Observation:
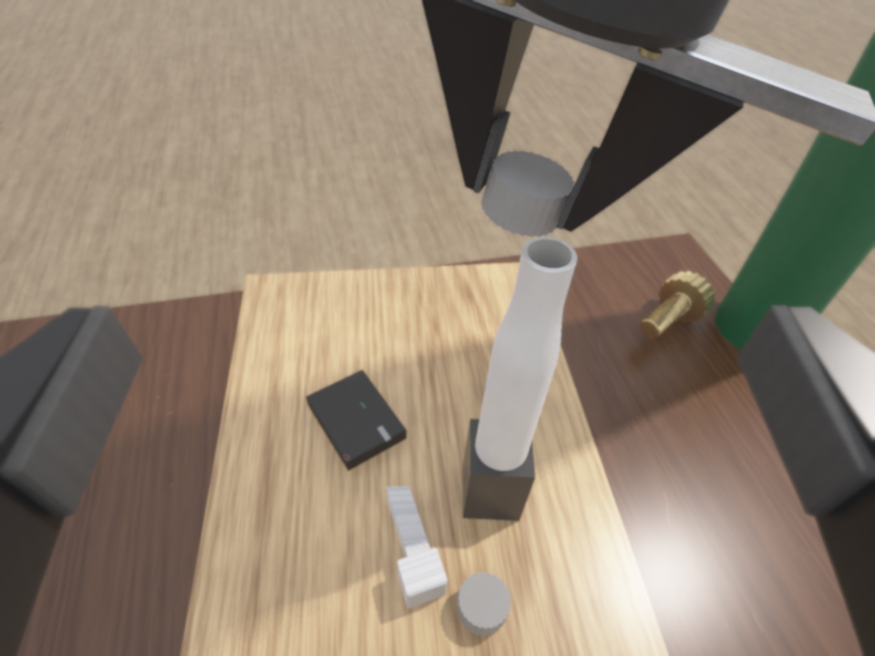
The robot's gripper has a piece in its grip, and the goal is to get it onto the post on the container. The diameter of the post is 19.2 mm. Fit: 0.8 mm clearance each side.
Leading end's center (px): [520, 211]
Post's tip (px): [549, 253]
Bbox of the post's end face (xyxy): [522, 236, 577, 271]
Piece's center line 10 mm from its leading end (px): [529, 185]
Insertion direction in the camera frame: [-0.05, 0.68, 0.73]
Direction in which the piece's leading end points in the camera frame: [-0.20, 0.67, 0.71]
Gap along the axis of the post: 17.1 mm
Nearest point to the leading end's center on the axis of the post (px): [559, 213]
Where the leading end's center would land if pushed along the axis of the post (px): [512, 251]
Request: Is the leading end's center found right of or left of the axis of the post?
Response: Left
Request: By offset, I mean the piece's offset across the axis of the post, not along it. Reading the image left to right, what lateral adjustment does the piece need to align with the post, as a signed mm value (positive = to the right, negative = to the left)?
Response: +12.6 mm
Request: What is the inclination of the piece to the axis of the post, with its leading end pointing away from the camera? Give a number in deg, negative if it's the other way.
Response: -3
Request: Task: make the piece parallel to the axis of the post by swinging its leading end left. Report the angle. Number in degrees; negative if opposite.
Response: -8
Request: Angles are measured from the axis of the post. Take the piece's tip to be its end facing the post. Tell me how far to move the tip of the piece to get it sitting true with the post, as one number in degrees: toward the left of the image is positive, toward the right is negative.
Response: -8°
